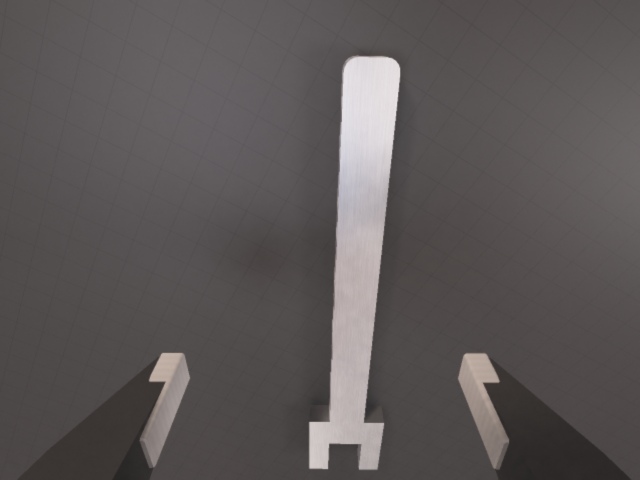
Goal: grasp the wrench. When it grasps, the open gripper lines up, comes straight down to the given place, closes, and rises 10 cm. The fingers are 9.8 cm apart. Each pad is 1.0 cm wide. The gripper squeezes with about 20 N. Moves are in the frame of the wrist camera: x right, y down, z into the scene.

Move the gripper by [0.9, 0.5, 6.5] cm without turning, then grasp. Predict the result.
It's held firmly, and lifts cleanly.

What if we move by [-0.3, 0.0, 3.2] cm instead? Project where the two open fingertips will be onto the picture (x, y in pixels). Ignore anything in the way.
[204, 341] and [425, 342]

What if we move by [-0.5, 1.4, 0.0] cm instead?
[174, 403] and [446, 404]
